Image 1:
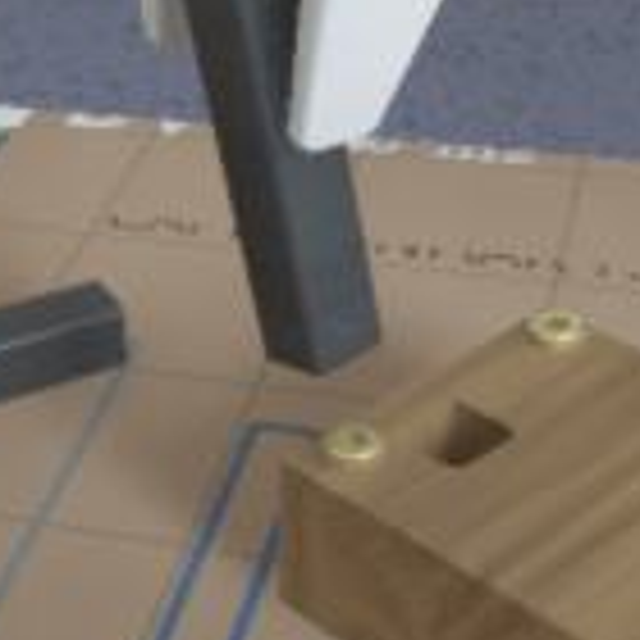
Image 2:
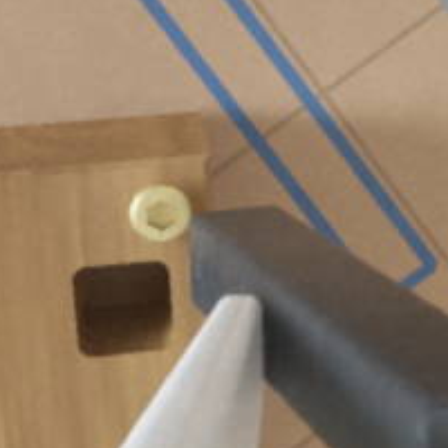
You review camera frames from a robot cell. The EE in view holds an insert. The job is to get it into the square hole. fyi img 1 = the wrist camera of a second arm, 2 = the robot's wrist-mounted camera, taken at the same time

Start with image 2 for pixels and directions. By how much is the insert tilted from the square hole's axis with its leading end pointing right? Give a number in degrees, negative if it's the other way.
-11
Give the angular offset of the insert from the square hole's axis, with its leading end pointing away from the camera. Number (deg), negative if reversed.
5
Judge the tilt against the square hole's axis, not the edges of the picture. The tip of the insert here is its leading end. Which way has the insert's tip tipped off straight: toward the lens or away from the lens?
Away from the lens, by 5°.
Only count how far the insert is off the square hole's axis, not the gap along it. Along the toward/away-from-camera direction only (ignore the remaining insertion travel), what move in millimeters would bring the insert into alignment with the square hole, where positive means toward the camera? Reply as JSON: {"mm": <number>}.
{"mm": -7.5}
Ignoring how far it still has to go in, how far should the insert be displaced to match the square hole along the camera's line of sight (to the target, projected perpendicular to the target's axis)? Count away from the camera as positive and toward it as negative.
+7.5 mm
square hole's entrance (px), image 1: (452, 432)
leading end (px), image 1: (324, 347)
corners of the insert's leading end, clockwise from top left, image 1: (260, 357), (327, 317), (389, 337), (321, 379)
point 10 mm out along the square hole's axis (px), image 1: (458, 355)
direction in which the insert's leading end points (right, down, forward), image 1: [0.25, 0.83, 0.49]
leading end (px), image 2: (238, 257)
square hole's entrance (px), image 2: (123, 309)
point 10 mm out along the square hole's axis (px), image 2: (122, 345)
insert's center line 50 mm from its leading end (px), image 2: (433, 418)
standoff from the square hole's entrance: 8.9 mm
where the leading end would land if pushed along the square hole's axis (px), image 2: (232, 230)
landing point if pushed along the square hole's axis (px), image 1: (322, 414)
